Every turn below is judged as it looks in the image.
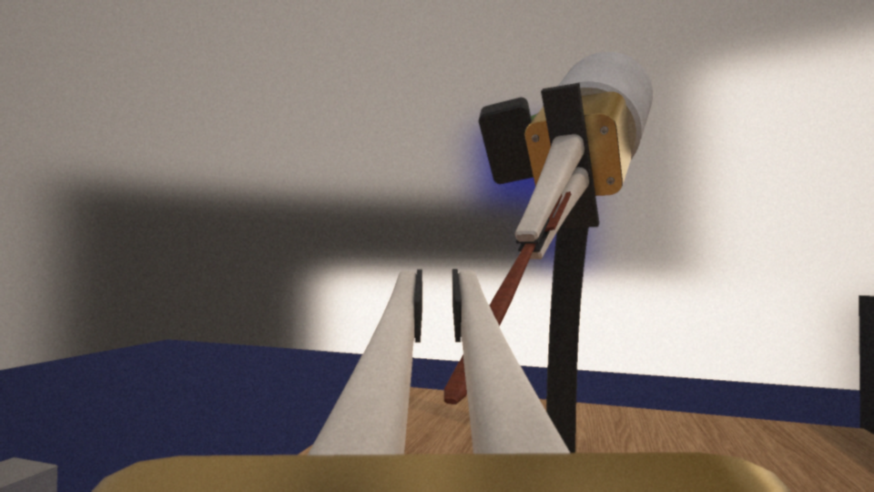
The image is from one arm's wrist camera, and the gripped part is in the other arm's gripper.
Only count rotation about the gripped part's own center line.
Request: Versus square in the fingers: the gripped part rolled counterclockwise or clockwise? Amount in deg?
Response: counterclockwise, 9°
